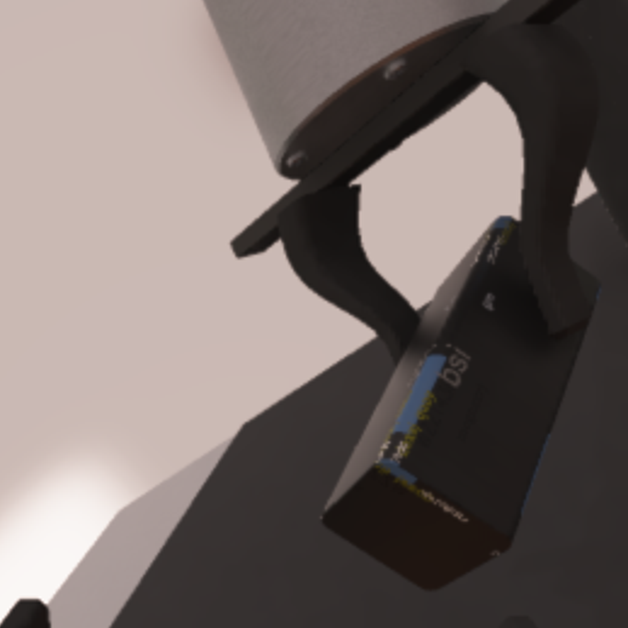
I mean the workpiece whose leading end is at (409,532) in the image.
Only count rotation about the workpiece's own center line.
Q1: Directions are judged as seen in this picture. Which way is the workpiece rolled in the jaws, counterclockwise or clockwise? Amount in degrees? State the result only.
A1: counterclockwise, 19.1 degrees
